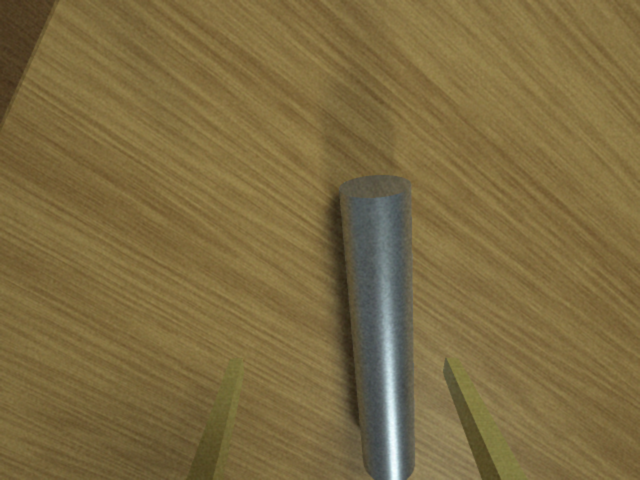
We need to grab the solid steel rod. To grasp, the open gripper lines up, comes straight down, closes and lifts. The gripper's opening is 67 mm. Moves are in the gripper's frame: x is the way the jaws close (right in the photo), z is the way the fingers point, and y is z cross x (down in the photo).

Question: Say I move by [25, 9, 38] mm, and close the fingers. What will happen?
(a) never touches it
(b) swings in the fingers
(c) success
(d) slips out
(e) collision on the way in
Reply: c
